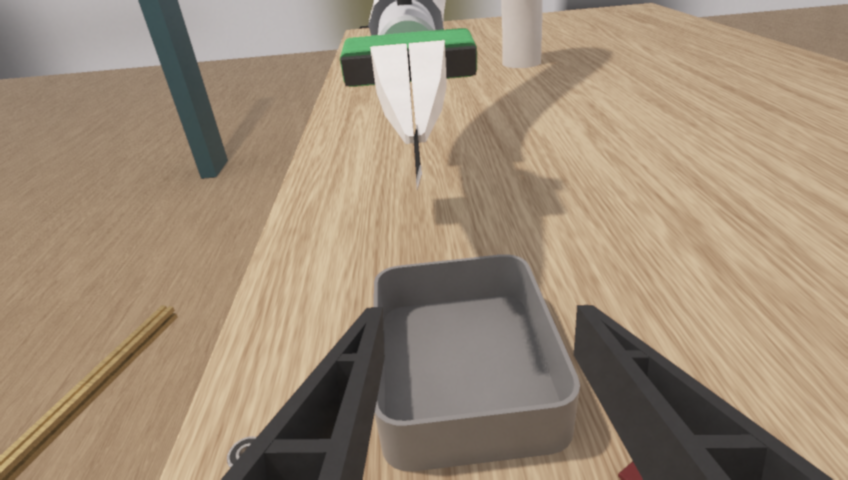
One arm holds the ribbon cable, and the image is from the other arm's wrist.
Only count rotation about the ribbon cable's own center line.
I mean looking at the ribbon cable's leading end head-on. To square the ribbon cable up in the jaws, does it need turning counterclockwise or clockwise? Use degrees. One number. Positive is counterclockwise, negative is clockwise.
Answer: 19
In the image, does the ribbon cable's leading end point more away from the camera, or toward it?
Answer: Toward
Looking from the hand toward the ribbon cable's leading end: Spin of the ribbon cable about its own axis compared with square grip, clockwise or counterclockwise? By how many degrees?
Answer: Counterclockwise, 19°
